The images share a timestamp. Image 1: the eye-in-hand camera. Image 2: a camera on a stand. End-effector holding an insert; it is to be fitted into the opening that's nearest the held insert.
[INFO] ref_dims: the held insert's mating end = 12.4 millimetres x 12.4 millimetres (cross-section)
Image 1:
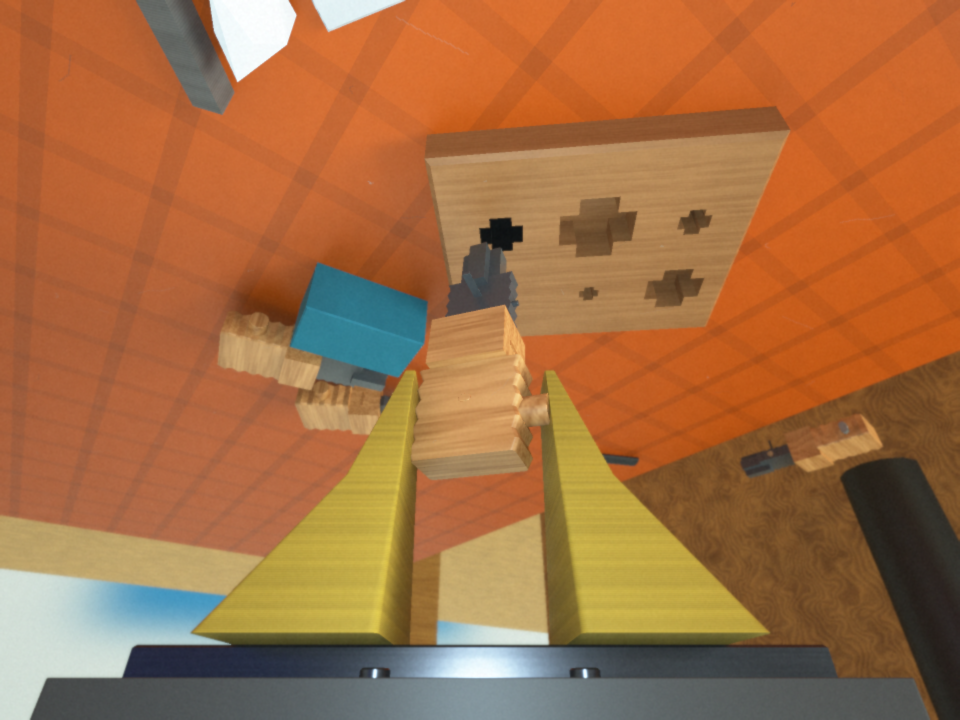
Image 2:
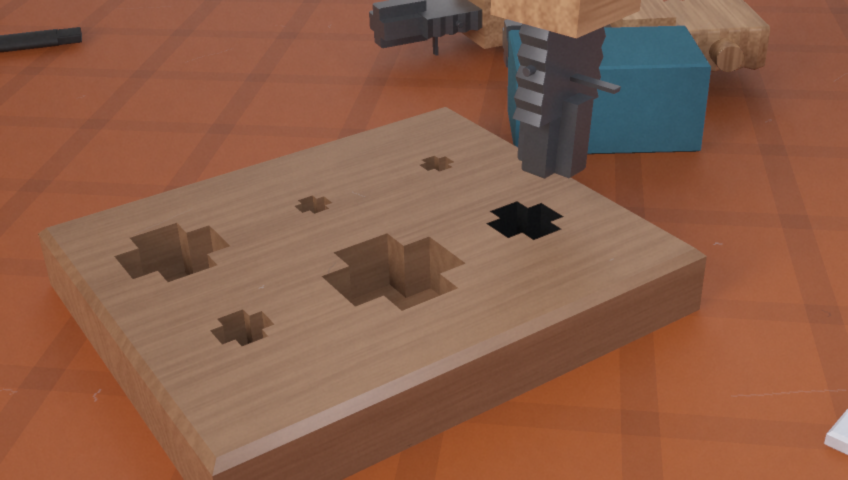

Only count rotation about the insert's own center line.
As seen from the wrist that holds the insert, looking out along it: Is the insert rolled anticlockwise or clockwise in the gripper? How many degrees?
Anticlockwise, 21°
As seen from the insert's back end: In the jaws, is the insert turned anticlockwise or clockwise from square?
Anticlockwise
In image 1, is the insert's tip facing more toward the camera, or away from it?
Away
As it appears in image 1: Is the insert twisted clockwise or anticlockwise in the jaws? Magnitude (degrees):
Anticlockwise, 21°
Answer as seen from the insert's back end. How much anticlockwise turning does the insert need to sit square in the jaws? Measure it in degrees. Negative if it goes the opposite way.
-21
